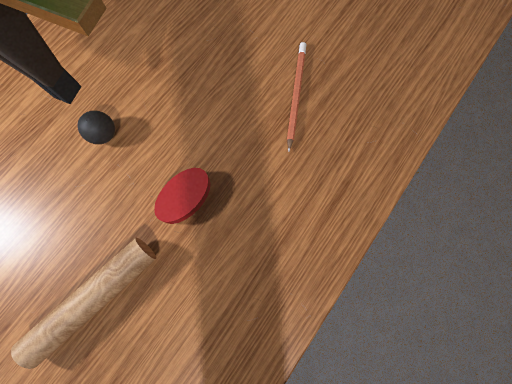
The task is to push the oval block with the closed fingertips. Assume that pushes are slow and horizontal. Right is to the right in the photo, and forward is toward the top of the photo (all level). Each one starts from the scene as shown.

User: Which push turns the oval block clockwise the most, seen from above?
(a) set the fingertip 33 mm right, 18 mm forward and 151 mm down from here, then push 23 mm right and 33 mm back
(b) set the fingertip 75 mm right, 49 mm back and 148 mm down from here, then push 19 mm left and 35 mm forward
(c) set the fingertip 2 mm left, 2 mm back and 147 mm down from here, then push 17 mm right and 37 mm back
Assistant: (a)

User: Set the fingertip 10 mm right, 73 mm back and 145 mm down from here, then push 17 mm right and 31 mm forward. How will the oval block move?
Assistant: It slides along with almost no turn.

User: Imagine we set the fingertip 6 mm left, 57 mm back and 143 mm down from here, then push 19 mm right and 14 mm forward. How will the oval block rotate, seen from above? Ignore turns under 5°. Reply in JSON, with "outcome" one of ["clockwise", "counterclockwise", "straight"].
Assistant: {"outcome": "straight"}

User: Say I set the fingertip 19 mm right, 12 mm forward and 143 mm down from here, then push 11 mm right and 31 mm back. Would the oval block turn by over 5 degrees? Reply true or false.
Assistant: false

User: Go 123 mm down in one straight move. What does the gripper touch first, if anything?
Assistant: Nothing

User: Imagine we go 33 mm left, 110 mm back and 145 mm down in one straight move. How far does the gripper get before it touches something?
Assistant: About 164 mm
